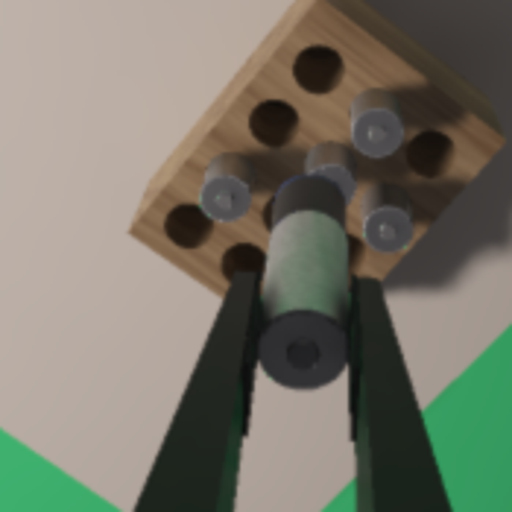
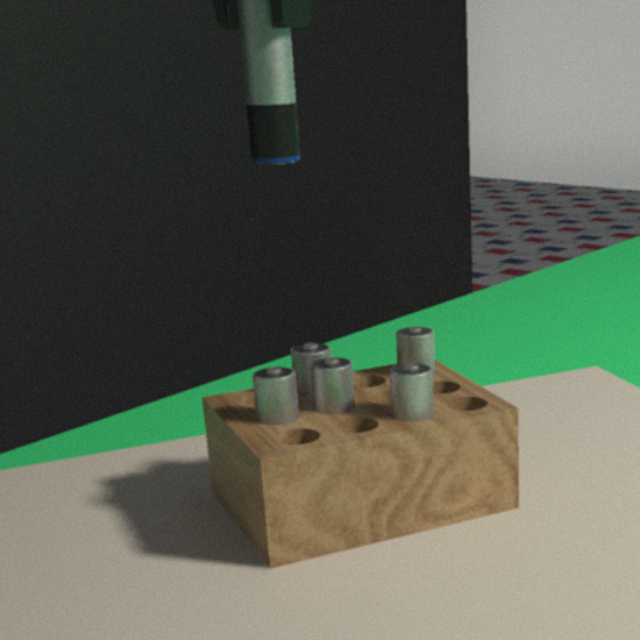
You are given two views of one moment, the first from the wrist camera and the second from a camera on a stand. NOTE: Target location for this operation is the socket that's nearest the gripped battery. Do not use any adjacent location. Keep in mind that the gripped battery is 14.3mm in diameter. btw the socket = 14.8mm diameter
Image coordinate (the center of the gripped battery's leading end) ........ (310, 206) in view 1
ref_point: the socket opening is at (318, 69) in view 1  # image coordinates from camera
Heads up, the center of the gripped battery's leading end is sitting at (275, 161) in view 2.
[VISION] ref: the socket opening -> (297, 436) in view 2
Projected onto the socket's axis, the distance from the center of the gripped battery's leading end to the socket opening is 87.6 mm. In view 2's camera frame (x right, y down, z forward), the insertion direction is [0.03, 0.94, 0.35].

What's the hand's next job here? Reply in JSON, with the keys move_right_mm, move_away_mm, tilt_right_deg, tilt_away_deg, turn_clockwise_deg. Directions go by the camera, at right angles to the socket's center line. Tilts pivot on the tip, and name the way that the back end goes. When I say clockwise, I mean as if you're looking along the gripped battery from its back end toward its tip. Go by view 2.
{"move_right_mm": 0.0, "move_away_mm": 0.0, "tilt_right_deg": 0, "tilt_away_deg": 0, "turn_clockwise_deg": 0}
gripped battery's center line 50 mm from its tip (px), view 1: (303, 351)
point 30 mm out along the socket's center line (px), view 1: (316, 106)
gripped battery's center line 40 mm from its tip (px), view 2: (264, 18)
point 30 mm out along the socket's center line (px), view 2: (290, 347)
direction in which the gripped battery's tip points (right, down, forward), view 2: [0.03, 0.94, 0.34]
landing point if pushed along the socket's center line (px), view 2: (297, 436)
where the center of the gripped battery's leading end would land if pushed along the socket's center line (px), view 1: (318, 69)
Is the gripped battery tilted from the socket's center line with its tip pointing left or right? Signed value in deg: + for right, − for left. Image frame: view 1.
0
